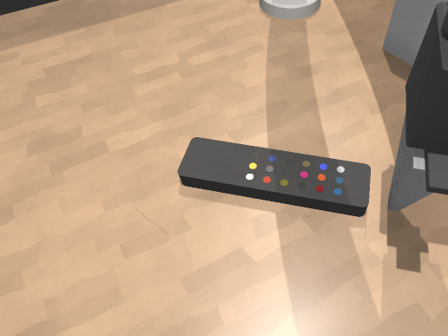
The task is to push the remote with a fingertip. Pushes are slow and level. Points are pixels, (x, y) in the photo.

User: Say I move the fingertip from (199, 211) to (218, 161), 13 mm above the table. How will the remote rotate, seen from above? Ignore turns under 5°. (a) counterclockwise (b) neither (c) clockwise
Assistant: c
